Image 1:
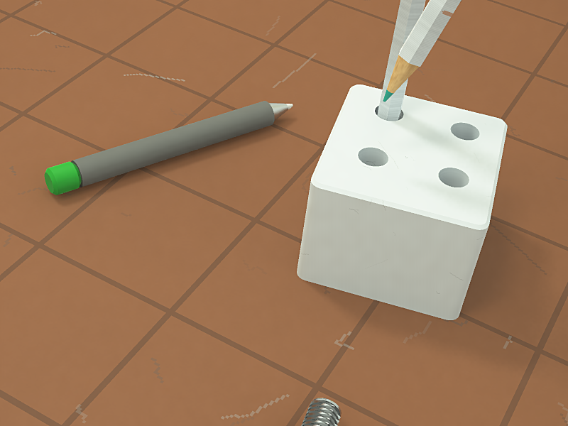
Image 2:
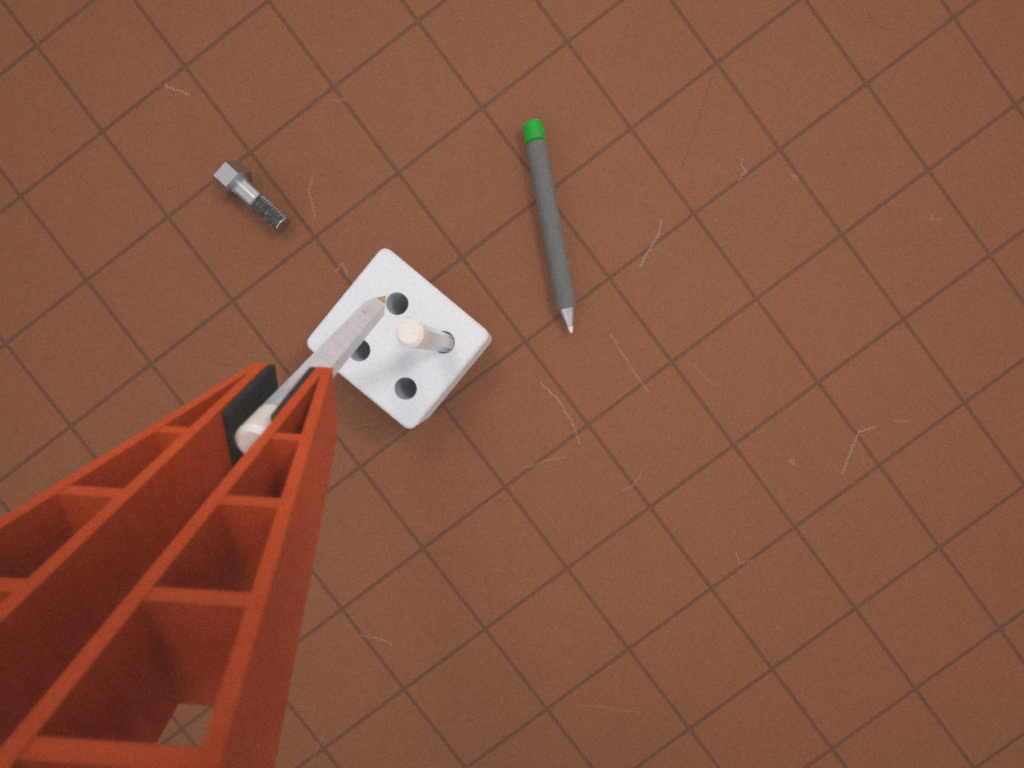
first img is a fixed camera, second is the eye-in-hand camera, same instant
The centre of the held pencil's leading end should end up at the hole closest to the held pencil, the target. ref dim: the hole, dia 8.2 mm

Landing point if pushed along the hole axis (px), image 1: (372, 157)
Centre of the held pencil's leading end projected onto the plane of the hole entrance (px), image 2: (396, 302)
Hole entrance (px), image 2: (397, 303)
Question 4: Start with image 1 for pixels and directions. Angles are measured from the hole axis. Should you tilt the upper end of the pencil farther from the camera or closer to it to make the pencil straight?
closer
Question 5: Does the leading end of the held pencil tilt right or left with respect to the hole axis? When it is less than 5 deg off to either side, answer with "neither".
Left
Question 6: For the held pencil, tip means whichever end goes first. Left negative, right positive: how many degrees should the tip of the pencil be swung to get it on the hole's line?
18°
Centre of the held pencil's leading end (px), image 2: (384, 296)
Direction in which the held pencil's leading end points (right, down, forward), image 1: [-0.43, 0.75, 0.50]
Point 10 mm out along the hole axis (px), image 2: (391, 300)
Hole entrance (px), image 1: (373, 156)
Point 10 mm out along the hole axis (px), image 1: (379, 126)
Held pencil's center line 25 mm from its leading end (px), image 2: (364, 319)
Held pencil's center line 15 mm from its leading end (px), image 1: (414, 51)
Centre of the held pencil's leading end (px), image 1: (384, 101)
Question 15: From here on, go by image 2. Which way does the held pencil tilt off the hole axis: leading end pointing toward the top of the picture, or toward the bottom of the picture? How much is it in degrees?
21 deg up
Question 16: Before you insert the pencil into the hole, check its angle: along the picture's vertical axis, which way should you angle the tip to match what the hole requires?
Down
